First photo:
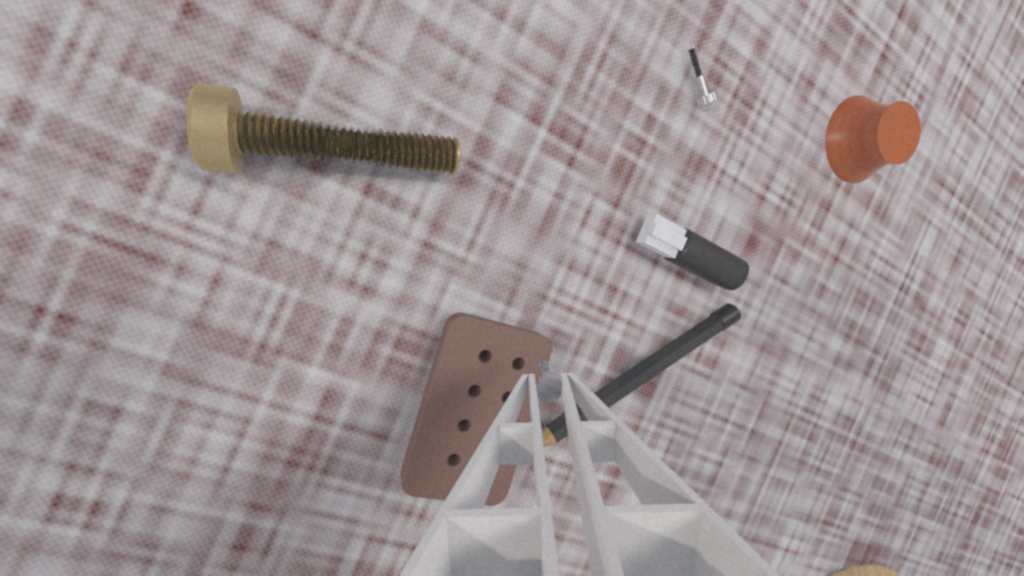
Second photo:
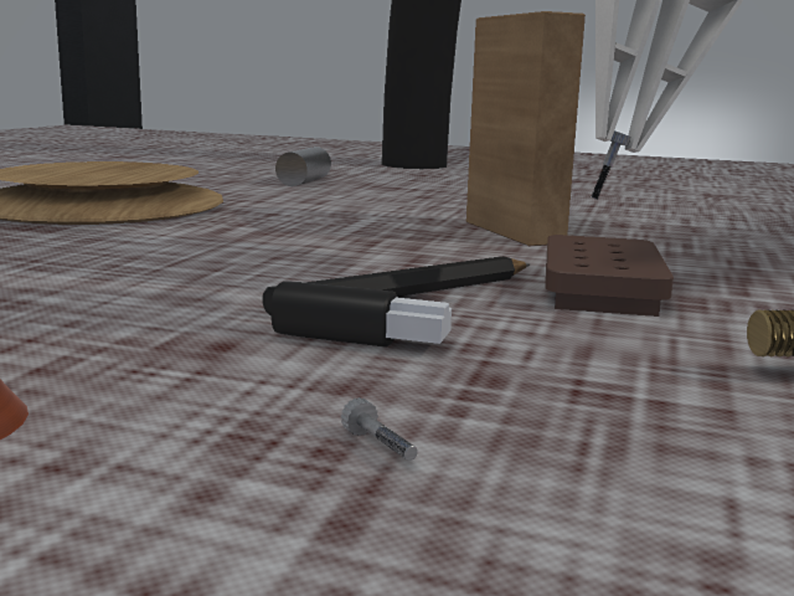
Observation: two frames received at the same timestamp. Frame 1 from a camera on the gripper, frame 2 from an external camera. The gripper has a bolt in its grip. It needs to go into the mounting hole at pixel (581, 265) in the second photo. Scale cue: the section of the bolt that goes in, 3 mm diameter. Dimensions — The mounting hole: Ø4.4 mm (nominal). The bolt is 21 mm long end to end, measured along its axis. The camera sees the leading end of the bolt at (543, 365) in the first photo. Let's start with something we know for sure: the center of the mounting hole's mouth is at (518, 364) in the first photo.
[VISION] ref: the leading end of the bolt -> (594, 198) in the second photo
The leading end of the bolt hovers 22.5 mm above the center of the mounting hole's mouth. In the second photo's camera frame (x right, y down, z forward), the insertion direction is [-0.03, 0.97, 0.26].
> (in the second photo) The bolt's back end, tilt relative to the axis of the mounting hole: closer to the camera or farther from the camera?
farther
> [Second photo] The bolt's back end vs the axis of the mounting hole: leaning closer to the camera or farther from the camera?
farther
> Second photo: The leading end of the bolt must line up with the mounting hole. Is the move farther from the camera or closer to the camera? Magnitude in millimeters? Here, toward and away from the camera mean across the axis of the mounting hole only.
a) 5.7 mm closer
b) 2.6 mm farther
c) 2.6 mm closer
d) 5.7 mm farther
d
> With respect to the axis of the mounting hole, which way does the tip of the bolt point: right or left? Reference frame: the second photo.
left
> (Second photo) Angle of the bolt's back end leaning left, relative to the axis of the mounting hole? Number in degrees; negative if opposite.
-17
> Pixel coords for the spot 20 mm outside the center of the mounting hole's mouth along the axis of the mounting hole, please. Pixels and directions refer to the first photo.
(539, 381)
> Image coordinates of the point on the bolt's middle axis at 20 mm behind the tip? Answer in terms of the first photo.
(548, 388)
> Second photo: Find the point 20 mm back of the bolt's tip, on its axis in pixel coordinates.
(618, 136)
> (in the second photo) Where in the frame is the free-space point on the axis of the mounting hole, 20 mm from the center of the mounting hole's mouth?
(586, 203)
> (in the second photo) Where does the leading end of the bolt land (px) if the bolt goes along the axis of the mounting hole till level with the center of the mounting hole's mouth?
(587, 269)
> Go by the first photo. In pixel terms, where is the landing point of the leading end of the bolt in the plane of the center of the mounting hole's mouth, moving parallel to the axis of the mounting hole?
(518, 347)
